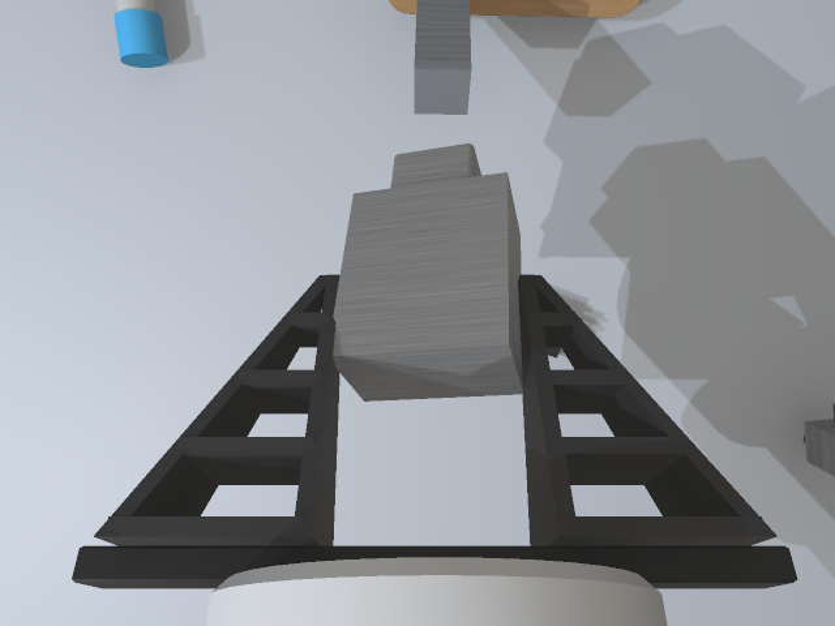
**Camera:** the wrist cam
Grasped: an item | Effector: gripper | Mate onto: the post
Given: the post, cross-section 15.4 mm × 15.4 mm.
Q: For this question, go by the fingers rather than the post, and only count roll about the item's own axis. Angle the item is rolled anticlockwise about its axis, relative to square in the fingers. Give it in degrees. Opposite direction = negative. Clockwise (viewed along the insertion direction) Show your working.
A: Across its leading end, its midline runs from [404, 182] to [480, 171]
Square in the fingers, that would run from [402, 174] to [481, 178]
So it's rolled about 15° anticlockwise
=> 15
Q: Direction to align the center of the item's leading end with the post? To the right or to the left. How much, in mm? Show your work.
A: Leading end at [441, 176], post at [441, 92]
Gap along the axis ≈ 28.6 mm
Pushed straight on, it lands at [442, 100]
Its miss has a component of 0.9 px to the right
Scale that way ≈ 3.55 px/mm
Offset = 0.9 / 3.55 = 0.3 mm
=> 0.3 mm left
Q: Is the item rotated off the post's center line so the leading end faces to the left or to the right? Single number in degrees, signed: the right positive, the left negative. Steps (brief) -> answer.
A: Leading end at [441, 176]
50 mm back along its center line: [430, 345]
If it were straight, that would be at [440, 348]
The difference has a component of 9.8 px to the left
At about 4.56 px/mm, that's 9.8 / 4.56 = 2.1 mm
Its tail end leans asin(2.1 / 50) = 2° that way, so its leading end points to the right
=> 2
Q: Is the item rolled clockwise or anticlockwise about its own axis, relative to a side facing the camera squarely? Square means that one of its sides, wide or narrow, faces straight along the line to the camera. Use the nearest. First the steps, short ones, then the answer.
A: Across its leading end, its midline runs from [404, 182] to [480, 171]
Square to the camera, that would run from [402, 174] to [481, 179]
So it's rolled about 16° anticlockwise
=> Anticlockwise
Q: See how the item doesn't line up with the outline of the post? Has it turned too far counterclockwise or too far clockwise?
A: counterclockwise
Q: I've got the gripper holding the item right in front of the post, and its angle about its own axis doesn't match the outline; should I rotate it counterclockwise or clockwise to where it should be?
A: Rotate it 15° clockwise.
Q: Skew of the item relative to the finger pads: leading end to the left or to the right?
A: Right
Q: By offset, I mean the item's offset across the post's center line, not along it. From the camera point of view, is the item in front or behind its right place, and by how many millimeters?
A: Behind, 2.7 mm
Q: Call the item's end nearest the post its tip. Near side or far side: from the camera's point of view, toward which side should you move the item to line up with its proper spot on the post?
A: Near side
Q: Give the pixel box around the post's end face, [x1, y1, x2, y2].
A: [414, 69, 471, 114]
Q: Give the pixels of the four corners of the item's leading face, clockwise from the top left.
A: [393, 154], [473, 141], [487, 198], [414, 207]
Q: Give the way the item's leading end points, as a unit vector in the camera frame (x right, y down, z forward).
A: [0.07, -0.85, 0.52]
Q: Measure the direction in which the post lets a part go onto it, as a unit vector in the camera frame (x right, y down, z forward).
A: [0.03, -0.87, 0.50]
